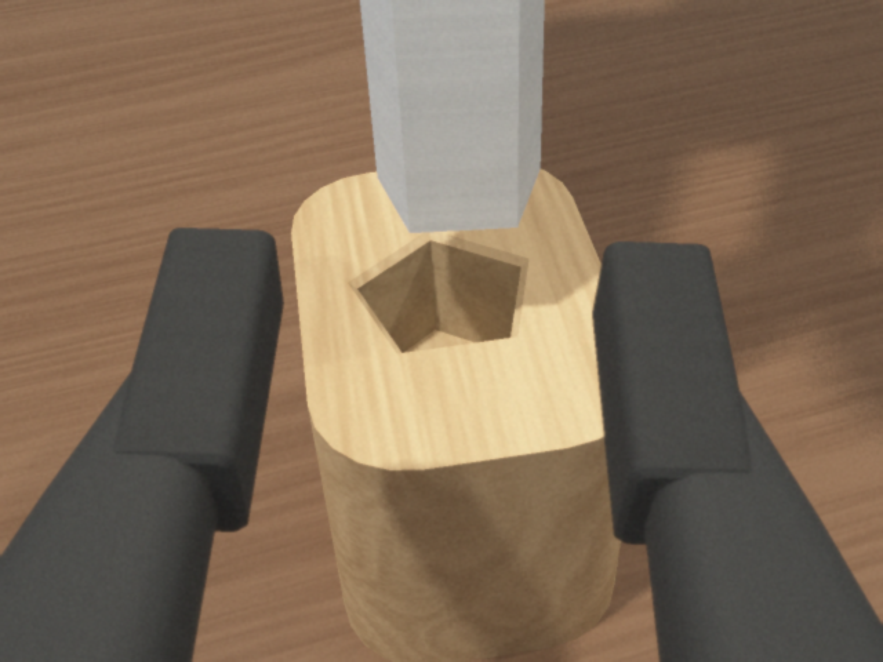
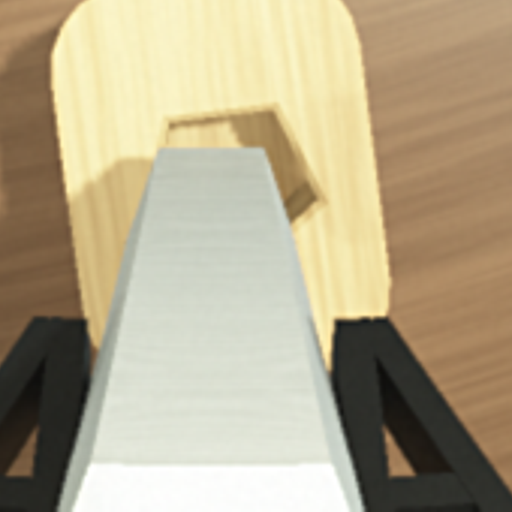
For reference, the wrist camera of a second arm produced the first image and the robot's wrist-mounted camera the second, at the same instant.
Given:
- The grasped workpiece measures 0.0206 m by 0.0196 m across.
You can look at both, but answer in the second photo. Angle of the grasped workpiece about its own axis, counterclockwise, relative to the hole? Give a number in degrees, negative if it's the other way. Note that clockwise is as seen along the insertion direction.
-7
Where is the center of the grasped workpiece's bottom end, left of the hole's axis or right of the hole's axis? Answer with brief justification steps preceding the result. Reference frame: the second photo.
Leading end at [210, 215], hole at [230, 186]
Gap along the axis ≈ 15.9 mm
Pushed straight in, it lands at [211, 192]
Its miss has a component of 19.0 px left
Scale that way ≈ 7.51 px/mm
Offset = 19.0 / 7.51 = 2.5 mm
Final answer: left
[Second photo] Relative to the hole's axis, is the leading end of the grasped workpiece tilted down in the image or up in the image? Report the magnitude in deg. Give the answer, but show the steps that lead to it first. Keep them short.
Leading end at [210, 215]
50 mm back along its center line: [210, 351]
If it were straight, that would be at [206, 329]
The difference has a component of 22.0 px down in the image
At about 10.72 px/mm, that's 22.0 / 10.72 = 2.1 mm
Its back end leans asin(2.1 / 50) = 2° that way, so its leading end points up in the image
Final answer: up, 2°
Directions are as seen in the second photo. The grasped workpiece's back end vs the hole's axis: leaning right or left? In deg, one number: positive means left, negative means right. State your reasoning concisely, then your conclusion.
Leading end at [210, 215]
50 mm back along its center line: [210, 351]
If it were straight, that would be at [206, 329]
The difference has a component of 4.3 px right
At about 11.8 px/mm, that's 4.3 / 11.8 = 0.4 mm
Its back end leans asin(0.4 / 50) = 0° that way
Final answer: 0
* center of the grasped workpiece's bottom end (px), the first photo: [460, 188]
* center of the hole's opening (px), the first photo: [444, 290]
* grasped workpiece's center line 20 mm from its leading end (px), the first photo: [454, 37]
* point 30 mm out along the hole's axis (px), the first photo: [435, 93]
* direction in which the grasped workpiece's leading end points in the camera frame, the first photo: [0.04, 0.74, 0.67]
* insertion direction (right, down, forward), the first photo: [0.03, 0.72, 0.70]
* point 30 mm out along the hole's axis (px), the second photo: [232, 233]
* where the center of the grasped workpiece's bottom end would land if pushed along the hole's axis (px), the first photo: [462, 284]
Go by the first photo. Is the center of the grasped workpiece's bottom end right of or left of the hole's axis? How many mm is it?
right, 2.5 mm
